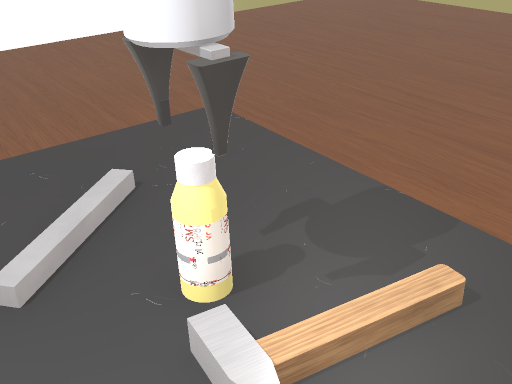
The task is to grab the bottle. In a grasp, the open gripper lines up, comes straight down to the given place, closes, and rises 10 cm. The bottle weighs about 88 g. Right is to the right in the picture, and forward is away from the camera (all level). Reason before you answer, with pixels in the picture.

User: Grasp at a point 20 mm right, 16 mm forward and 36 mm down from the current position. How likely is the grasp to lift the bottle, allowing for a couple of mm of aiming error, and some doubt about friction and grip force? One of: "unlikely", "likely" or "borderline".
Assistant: Open fingertips: (200, 160) and (250, 189)
Their height above the table: 91 mm
Way in: clear.
Between the pads: nothing. They close 4 mm to the side of it.
Answer: unlikely
